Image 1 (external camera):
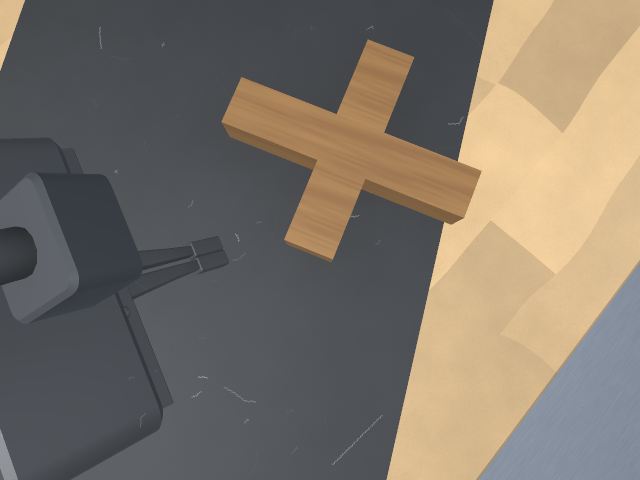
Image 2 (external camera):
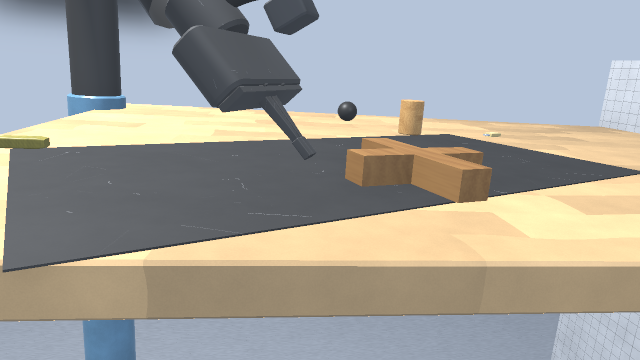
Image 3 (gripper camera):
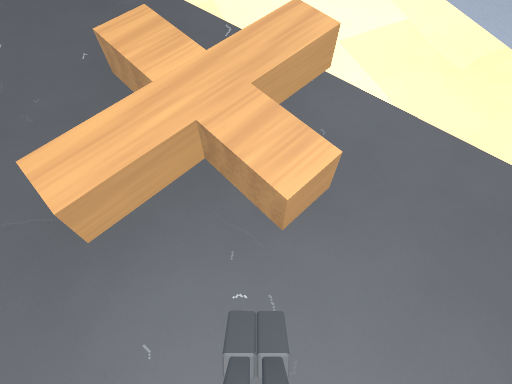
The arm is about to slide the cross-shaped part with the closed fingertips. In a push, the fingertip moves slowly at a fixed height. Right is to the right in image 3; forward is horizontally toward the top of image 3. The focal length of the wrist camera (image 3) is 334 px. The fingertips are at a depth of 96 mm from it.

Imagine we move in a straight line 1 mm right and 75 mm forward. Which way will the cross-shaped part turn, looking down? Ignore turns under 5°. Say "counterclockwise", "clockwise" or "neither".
counterclockwise
